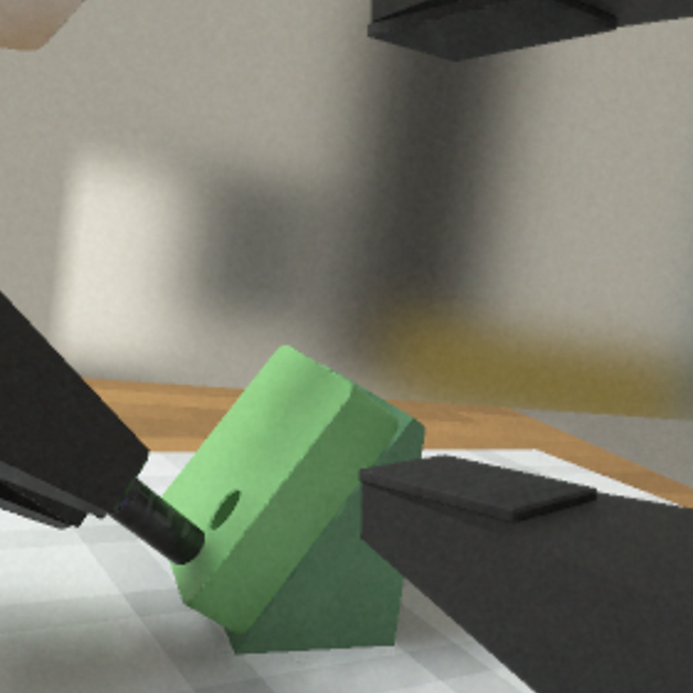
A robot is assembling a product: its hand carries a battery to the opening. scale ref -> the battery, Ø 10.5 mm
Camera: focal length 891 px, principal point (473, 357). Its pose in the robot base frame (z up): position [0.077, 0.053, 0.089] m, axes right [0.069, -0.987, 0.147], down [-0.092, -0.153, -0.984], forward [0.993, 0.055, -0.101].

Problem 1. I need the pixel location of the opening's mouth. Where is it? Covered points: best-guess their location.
(224, 509)
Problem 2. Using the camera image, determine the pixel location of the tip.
(188, 547)
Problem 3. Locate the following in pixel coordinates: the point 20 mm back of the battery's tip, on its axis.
(136, 506)
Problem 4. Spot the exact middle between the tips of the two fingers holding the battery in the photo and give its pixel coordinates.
(109, 494)
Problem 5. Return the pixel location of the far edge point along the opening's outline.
(218, 505)
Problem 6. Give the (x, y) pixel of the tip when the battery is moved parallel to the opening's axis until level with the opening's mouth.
(199, 553)
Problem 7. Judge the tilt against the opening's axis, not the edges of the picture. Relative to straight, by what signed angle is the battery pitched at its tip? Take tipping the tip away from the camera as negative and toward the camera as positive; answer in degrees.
-20.2°
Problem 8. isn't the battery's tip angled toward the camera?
no
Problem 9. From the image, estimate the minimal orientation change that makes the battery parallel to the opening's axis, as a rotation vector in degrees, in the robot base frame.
[-13, 4, -16]
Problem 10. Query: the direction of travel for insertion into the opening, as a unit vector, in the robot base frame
[0.42, -0.74, -0.52]
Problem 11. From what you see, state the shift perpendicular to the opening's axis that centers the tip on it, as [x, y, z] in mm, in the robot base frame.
[8.0, -2.5, 10.0]
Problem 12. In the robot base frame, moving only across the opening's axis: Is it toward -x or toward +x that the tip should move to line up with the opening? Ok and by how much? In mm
+x, 8 mm
